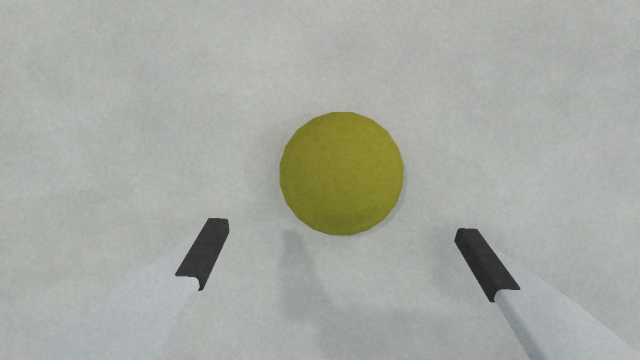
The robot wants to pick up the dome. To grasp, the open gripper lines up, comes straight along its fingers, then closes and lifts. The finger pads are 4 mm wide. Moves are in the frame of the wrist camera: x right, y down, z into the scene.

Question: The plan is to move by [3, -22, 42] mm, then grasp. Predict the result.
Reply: It's held firmly, and lifts cleanly.

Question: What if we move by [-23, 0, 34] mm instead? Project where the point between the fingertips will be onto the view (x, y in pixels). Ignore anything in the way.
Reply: [292, 219]

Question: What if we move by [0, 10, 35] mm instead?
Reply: [337, 237]
